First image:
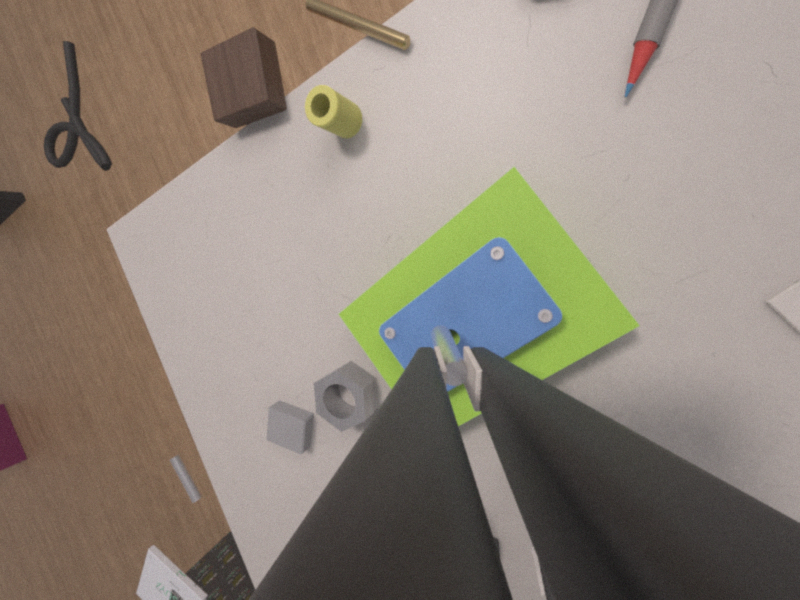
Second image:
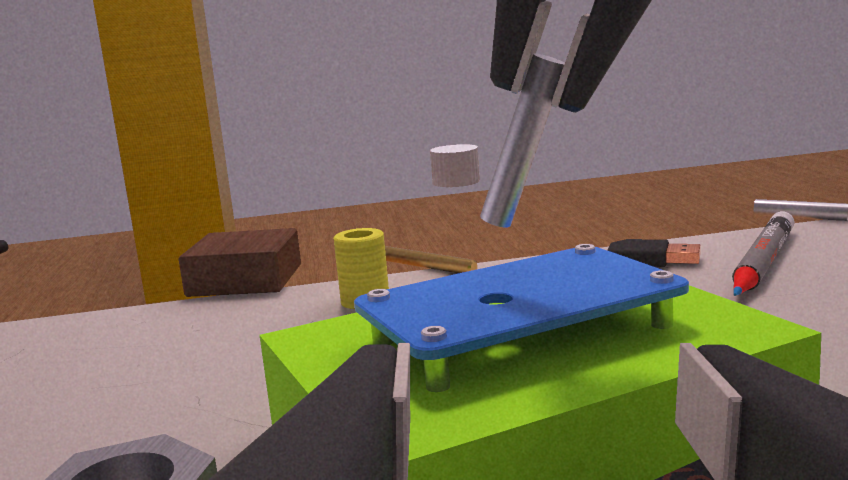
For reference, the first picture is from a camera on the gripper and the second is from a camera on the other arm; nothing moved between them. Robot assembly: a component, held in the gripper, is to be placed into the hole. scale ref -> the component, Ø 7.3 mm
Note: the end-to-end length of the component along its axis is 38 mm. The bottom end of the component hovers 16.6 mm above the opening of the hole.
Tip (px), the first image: (440, 334)
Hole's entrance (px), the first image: (451, 338)
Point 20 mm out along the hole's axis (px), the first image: (438, 352)
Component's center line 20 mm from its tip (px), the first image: (447, 352)
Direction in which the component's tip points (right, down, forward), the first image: [0.00, -0.20, 0.98]
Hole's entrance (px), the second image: (495, 298)
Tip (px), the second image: (495, 220)
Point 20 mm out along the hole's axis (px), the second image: (490, 212)
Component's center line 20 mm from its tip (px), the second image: (523, 138)
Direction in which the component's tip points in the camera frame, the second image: [-0.28, 0.90, 0.35]
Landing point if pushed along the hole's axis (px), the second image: (499, 289)
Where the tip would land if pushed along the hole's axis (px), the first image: (451, 324)

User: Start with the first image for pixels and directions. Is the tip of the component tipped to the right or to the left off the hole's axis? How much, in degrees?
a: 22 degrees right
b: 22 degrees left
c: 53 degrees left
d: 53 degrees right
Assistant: b

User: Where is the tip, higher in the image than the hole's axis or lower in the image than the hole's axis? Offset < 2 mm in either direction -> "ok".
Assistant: Higher

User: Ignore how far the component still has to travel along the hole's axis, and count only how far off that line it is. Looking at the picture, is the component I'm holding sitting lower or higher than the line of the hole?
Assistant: higher

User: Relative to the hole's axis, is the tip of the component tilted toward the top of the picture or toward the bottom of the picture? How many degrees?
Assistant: 1 degree up

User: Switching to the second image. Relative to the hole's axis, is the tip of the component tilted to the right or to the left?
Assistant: Left

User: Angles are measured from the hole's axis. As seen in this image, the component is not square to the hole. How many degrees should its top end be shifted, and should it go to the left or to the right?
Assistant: 21 degrees, to the left

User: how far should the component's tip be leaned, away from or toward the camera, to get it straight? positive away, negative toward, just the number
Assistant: -5°

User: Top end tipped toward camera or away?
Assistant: toward
